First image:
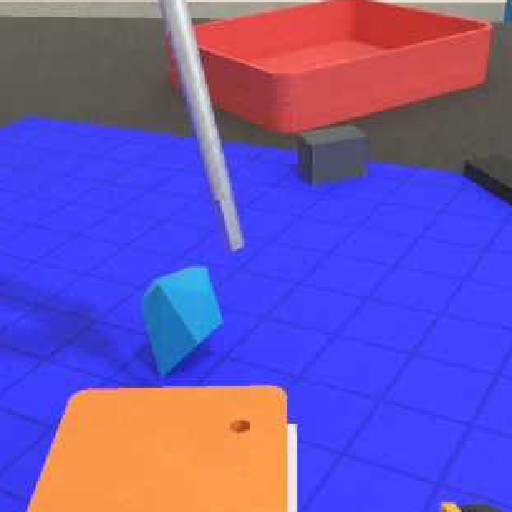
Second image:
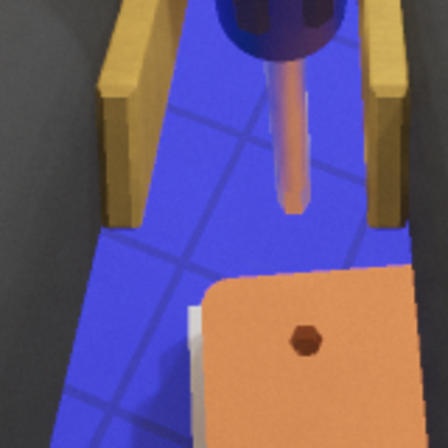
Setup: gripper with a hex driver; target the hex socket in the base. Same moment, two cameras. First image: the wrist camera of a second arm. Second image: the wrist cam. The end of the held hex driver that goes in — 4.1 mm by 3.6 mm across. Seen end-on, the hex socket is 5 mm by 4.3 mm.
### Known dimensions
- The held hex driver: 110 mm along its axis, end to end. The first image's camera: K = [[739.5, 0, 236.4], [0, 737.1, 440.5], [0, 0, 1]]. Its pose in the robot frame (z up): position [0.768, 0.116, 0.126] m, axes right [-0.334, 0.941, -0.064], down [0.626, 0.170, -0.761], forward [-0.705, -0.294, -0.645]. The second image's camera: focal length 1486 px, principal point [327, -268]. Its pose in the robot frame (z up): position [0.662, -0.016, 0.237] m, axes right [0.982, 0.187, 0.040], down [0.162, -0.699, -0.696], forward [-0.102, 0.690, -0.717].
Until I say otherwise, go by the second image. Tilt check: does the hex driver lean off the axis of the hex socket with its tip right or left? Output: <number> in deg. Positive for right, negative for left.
2
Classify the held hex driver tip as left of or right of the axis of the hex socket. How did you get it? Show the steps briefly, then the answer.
Tip at [294, 200], hex socket at [306, 340]
Gap along the axis ≈ 40.6 mm
Pushed straight in, it lands at [287, 332]
Its miss has a component of 19.3 px left
Scale that way ≈ 6.99 px/mm
Offset = 19.3 / 6.99 = 2.8 mm
Answer: left
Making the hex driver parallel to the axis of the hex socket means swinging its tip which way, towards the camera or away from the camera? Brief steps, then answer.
If it were straight, the hex driver would be seen about 27° from end-on
It's seen about 16° from end-on
Its top leans 27 - 16 = 11° towards the camera, so its tip points away from the camera
Answer: towards
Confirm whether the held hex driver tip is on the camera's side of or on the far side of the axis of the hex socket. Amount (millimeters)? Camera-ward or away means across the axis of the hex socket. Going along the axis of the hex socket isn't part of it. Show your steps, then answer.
The second image: tip at [294, 200], hex socket at [306, 340]
The first image: tip at [234, 247], hex socket at [240, 426]
Let g be the gap along the axis, d the offset away from the second image's camera, and s the offset to the right in the second image
s ≈ -2.8 mm
In the second image it looks 15.9 mm out along the axis: 0.37 g + 0.93 d + 0.01 s = 15.9
In the first image it looks 33.1 mm out along the axis: 0.78 g - 0.15 d - 0.61 s = 33.1
Solving: g = 40.4 mm, d = 1.0 mm
Answer: far side, 1.0 mm
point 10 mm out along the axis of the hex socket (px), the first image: [237, 389]
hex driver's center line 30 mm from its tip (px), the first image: [191, 74]
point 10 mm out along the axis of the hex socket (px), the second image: [308, 311]
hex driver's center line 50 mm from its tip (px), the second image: [284, 47]
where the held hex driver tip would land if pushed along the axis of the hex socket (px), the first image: [246, 418]
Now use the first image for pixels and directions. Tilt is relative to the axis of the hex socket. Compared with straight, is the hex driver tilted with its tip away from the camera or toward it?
It's tilted with its tip toward the camera.
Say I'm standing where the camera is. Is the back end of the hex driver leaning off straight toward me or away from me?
Away
